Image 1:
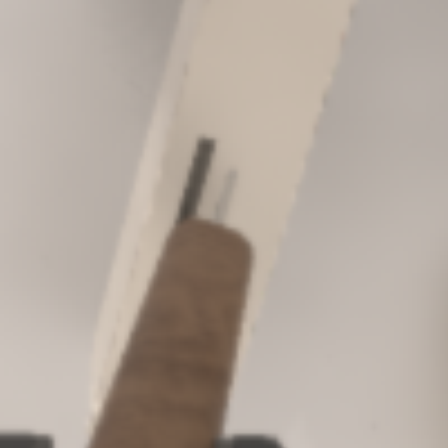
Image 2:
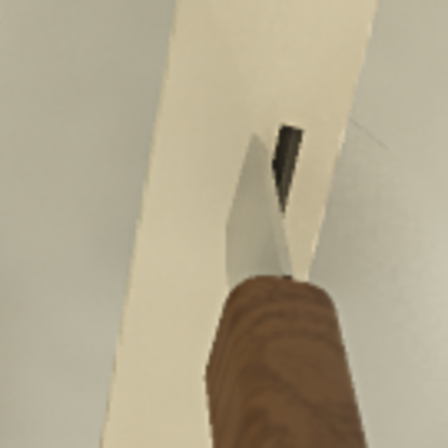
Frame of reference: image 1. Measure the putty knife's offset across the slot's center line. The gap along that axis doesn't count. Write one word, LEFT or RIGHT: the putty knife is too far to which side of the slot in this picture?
RIGHT
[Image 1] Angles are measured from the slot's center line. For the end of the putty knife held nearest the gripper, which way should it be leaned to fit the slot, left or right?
right
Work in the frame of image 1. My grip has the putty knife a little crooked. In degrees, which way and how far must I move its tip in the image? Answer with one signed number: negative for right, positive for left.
7°
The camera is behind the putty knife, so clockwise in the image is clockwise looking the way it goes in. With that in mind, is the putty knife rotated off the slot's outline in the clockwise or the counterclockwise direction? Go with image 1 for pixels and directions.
It's rotated off in the clockwise direction.
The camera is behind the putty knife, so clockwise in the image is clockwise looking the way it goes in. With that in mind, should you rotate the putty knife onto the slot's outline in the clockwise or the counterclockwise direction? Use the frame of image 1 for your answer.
Rotate it in the counterclockwise direction.
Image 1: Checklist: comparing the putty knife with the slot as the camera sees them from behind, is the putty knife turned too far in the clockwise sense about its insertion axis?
Yes
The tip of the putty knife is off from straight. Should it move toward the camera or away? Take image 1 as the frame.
toward
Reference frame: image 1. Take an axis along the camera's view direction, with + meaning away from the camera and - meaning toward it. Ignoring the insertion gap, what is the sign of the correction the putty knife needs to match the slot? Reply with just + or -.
-
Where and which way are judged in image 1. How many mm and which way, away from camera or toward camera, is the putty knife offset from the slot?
3.1 mm away from the camera.
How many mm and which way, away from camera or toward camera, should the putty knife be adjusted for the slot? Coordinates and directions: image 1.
3.1 mm toward the camera.
